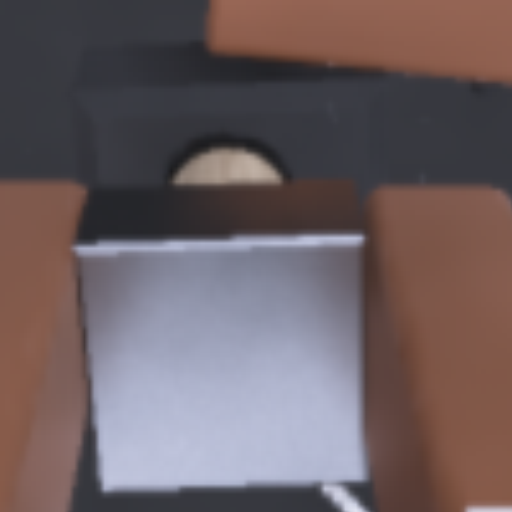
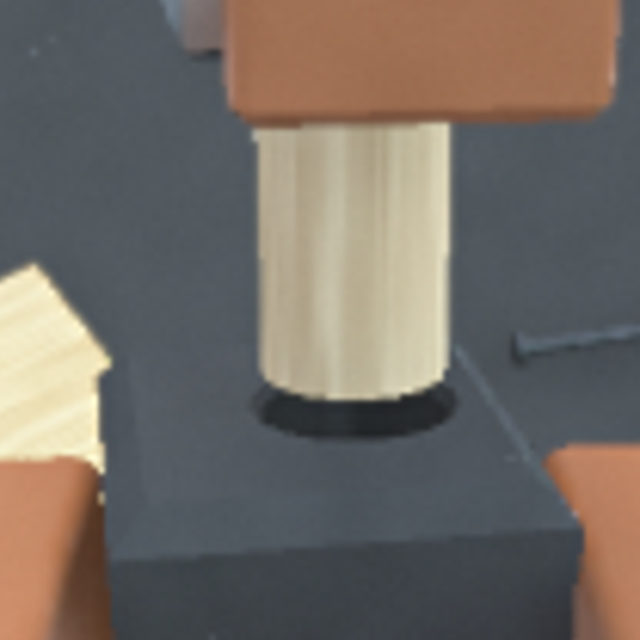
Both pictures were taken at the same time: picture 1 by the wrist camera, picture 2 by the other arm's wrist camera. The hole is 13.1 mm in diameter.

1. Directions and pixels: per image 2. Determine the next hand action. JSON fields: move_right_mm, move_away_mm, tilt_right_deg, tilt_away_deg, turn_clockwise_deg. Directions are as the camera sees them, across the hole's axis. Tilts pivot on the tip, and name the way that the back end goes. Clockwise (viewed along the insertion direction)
{"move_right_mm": 0.0, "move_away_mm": 0.2, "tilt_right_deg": 0, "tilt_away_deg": 0, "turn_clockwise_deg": 0}

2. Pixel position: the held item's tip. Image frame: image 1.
x=227, y=206

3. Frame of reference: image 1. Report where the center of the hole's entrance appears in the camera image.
x=225, y=197

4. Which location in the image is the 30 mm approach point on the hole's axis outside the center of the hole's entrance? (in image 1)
x=223, y=324

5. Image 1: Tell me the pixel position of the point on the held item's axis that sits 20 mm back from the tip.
x=226, y=287

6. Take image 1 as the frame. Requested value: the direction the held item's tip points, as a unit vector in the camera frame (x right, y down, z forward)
[-0.01, -0.44, 0.90]

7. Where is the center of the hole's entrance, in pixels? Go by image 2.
x=353, y=401

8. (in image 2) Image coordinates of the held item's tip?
x=353, y=367

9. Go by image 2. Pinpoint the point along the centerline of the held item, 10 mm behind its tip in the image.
x=353, y=225

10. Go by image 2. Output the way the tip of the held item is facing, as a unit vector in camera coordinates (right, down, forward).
[0.01, 0.90, 0.43]

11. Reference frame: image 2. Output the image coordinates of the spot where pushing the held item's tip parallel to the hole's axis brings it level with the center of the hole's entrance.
x=353, y=402

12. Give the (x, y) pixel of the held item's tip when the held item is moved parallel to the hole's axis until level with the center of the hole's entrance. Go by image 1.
x=227, y=197
